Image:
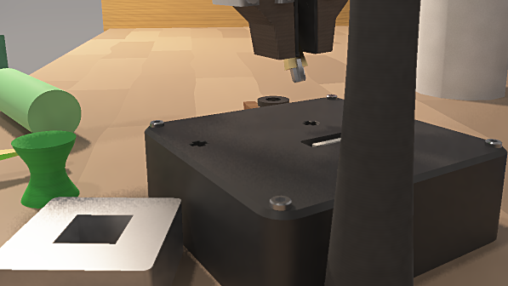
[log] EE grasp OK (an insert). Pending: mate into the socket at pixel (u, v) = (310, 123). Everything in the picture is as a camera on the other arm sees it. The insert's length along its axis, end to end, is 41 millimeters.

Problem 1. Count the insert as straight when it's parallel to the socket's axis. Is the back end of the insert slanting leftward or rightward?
It slants leftward.

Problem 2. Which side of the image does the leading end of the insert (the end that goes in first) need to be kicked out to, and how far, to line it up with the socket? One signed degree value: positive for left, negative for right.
15°

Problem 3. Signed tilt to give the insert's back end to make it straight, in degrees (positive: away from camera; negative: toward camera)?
-15°

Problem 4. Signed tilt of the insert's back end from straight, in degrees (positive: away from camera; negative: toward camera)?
+15°

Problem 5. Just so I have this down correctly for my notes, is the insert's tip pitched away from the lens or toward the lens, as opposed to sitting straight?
Toward

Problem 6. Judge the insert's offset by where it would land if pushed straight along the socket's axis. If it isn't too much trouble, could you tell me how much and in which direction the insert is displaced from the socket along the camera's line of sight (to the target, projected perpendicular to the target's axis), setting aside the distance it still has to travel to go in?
7.5 mm away from the camera

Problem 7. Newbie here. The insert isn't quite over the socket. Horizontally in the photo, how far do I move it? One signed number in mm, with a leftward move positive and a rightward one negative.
-4.6 mm
